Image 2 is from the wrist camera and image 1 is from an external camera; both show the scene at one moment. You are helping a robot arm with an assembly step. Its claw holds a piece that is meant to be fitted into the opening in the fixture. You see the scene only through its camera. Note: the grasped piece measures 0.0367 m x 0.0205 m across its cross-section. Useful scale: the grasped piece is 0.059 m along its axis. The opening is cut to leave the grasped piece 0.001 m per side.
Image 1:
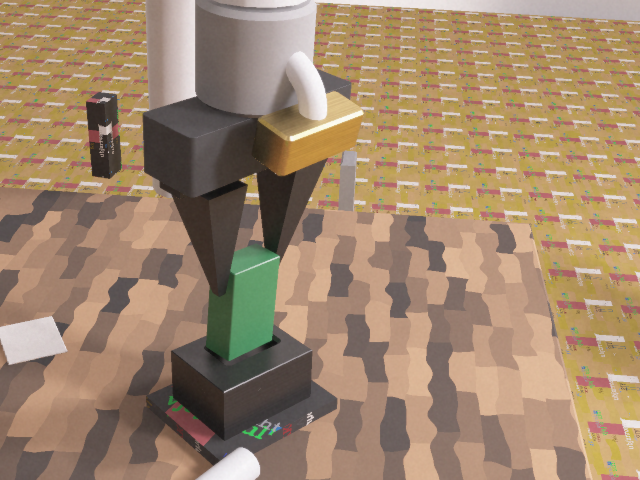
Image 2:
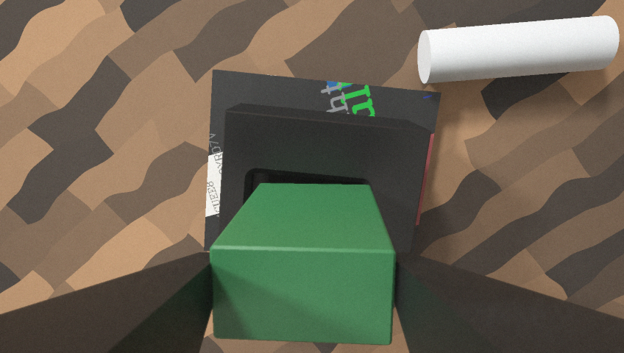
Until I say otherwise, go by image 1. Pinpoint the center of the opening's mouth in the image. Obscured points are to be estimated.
(242, 344)

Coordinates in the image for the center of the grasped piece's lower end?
(239, 343)

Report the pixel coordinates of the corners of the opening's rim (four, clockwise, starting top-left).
(206, 347), (256, 325), (279, 341), (228, 364)

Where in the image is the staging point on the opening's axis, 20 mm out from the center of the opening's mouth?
(242, 316)

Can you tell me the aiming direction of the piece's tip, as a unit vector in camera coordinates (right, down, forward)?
[-0.11, 0.88, 0.46]

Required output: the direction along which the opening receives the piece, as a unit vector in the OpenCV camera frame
[-0.04, 0.87, 0.49]

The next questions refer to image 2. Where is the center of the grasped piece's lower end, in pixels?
(314, 213)

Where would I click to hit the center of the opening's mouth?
(306, 211)

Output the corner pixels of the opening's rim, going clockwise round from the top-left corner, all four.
(251, 173), (367, 184), (358, 247), (246, 237)

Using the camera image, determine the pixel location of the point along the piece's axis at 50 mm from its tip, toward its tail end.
(304, 277)

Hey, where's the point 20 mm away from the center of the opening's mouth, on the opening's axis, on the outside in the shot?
(305, 232)

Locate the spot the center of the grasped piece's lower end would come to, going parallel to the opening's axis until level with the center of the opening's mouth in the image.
(314, 212)

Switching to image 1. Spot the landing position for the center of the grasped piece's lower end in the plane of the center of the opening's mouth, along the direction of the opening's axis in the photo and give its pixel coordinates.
(239, 345)

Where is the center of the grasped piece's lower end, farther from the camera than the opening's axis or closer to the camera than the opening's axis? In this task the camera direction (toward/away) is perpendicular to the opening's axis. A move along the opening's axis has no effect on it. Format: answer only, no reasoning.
Closer

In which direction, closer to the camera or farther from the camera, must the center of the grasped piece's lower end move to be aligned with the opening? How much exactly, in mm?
Farther, 1.7 mm

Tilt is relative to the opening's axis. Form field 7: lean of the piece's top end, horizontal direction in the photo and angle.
Right, 4°

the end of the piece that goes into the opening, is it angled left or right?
left

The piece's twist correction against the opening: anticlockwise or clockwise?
The twist correction is clockwise.

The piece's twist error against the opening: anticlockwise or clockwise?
The twist error is anticlockwise.

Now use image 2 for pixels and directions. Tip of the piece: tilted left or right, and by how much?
Right by 3°

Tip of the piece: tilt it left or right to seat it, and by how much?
Left by 3°

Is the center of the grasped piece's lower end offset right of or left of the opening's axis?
Right

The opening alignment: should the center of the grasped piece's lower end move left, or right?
Left

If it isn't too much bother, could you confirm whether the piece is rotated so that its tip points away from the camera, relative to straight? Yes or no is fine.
Yes

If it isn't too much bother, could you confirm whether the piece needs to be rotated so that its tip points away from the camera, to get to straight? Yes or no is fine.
No
